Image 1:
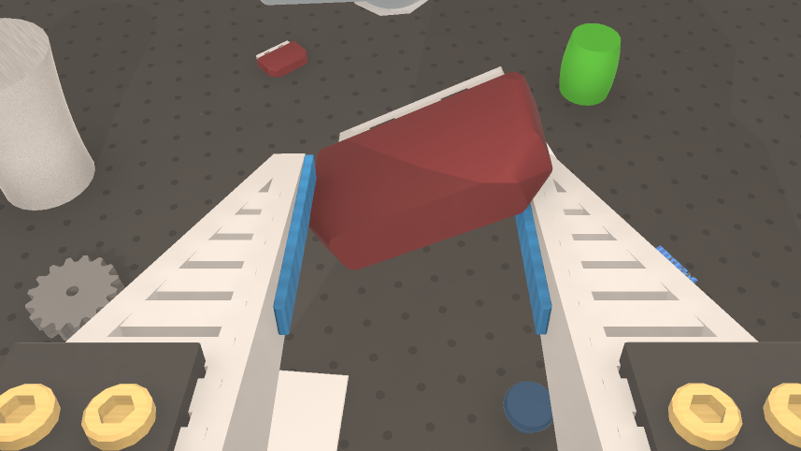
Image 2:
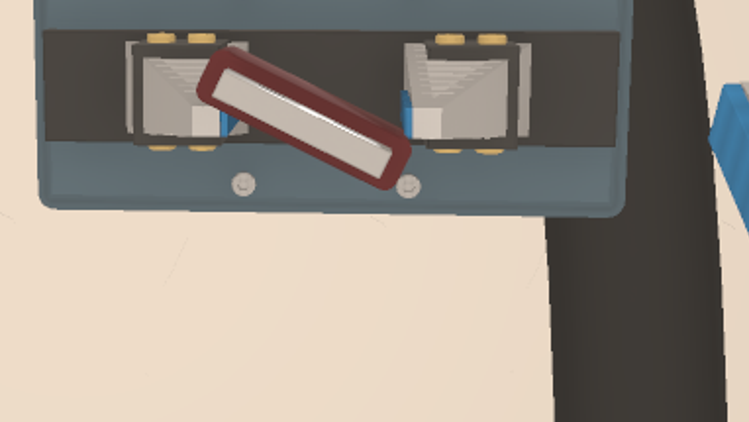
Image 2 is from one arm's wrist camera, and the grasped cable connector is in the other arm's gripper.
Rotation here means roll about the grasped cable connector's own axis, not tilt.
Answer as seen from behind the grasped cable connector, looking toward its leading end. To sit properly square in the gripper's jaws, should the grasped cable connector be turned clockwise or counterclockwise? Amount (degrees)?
Clockwise, 26°
